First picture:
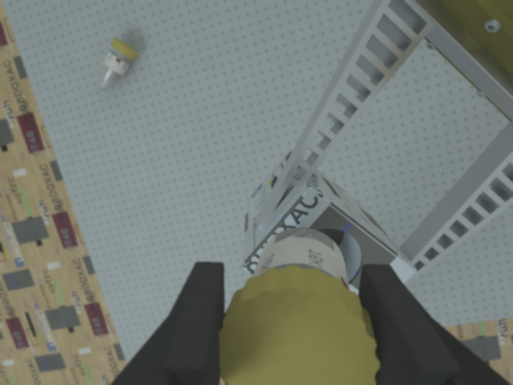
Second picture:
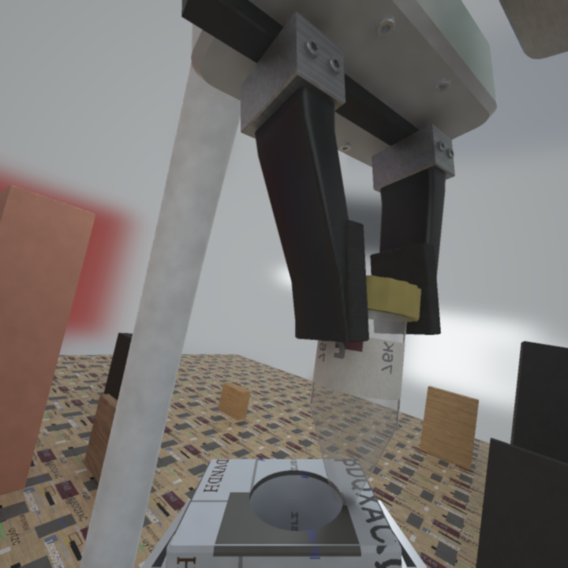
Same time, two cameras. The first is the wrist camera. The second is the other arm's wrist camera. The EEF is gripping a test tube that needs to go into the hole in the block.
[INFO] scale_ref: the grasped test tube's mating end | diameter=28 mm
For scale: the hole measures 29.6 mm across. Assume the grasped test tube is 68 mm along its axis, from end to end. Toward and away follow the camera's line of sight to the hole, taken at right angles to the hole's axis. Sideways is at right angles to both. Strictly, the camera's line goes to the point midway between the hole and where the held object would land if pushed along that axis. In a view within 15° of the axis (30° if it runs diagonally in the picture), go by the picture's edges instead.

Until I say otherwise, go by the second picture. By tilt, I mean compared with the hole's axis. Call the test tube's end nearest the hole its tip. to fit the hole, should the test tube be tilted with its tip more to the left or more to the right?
right
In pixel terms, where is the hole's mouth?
(295, 495)
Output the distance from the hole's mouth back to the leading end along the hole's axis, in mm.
0.7 mm
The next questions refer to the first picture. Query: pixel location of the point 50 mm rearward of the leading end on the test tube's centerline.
(297, 312)
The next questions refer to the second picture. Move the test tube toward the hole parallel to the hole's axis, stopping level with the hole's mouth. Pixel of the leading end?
(343, 501)
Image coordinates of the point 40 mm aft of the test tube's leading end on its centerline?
(357, 367)
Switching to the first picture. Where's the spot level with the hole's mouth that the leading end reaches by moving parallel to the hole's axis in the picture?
(303, 236)
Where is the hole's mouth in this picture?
(326, 261)
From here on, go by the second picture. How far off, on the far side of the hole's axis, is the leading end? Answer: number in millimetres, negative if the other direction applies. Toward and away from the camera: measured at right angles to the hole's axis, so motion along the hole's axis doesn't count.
-1.1
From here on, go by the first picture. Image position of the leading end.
(303, 237)
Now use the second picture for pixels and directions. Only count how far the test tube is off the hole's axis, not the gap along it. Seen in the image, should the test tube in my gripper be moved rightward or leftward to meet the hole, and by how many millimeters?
Leftward, 14.9 mm
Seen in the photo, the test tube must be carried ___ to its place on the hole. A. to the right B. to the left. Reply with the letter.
B
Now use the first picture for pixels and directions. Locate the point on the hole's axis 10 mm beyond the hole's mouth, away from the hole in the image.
(331, 274)
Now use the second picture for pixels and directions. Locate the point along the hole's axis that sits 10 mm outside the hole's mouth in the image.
(295, 462)
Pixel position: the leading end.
(343, 498)
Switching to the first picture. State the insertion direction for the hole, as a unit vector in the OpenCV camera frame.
[-0.01, -0.31, 0.95]
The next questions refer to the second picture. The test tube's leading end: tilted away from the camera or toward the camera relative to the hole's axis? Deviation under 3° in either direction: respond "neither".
toward
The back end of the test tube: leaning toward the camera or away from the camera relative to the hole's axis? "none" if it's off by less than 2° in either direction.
away
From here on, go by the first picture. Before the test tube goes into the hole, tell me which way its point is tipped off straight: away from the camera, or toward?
Away
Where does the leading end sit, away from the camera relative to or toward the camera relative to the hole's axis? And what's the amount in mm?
toward, 14.0 mm
